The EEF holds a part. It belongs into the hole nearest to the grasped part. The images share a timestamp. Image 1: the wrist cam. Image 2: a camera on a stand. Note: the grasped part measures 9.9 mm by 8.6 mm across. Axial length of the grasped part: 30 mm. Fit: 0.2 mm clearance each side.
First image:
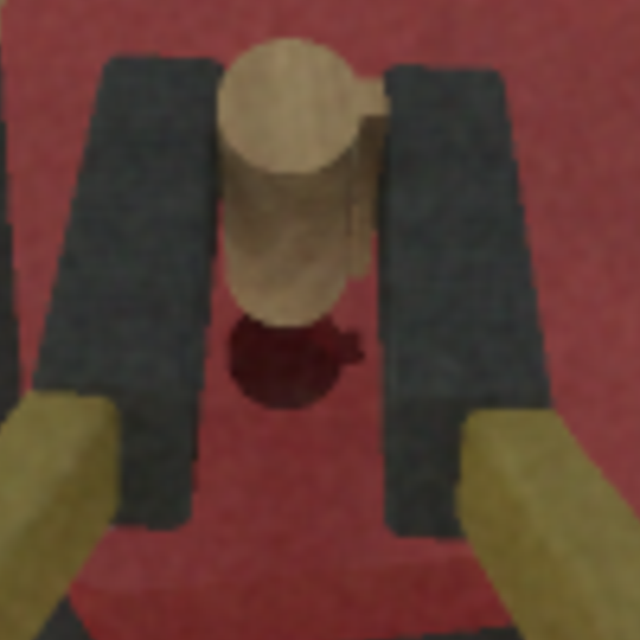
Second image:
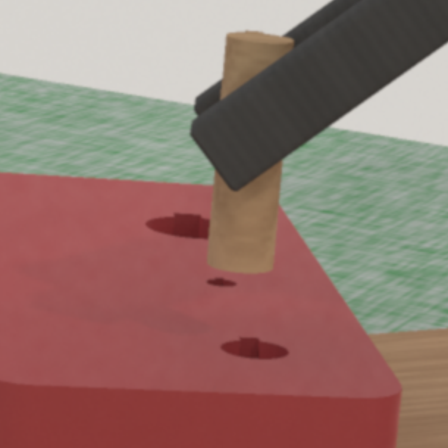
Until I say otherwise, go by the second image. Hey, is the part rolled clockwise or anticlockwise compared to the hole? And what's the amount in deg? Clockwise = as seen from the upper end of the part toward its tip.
0°
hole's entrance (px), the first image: [285, 353]
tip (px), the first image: [287, 269]
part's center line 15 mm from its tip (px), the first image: [288, 194]
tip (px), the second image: [240, 264]
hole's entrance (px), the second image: [254, 349]
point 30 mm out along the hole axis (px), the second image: [275, 123]
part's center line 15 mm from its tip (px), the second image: [250, 151]
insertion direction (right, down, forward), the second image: [-0.11, 0.97, 0.24]
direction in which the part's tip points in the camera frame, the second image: [-0.11, 0.97, 0.24]
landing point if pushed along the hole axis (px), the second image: [232, 347]
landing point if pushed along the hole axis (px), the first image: [286, 317]
